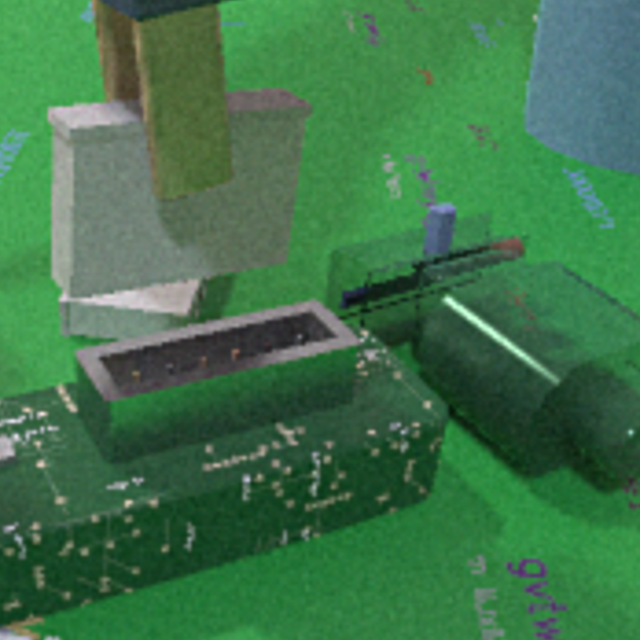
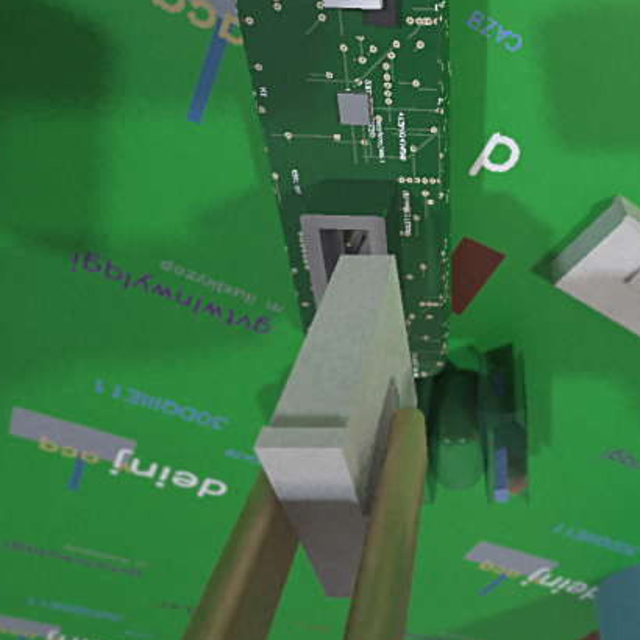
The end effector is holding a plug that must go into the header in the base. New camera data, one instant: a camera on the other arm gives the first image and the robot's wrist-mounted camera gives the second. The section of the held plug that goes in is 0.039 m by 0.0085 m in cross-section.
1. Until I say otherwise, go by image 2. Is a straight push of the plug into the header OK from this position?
No. Tilt the plug's tail end 3° toward the viewer, pivoting on its leading end. Turn it 3° clockwise, as seen from its tail end. Shift the plug 7 mm to the left and 8 mm away from the viewer. Then slide it straight in.
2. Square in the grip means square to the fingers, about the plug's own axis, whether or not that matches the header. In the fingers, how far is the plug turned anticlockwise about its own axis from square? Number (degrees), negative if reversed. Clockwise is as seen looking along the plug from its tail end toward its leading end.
0
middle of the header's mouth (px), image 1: (220, 346)
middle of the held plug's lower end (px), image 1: (171, 270)
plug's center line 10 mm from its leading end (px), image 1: (176, 215)
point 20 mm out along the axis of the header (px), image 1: (226, 238)
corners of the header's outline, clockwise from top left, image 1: (97, 356), (311, 311), (338, 337), (118, 387)
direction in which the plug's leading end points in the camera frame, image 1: [-0.06, 0.82, 0.58]
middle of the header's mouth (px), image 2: (354, 307)
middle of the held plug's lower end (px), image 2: (383, 335)
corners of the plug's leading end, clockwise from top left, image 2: (341, 253), (395, 253), (417, 399), (374, 399)
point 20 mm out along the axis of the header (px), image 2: (321, 402)
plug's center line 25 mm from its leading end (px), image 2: (341, 502)
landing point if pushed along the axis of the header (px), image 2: (395, 289)
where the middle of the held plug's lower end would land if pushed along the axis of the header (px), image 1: (170, 326)
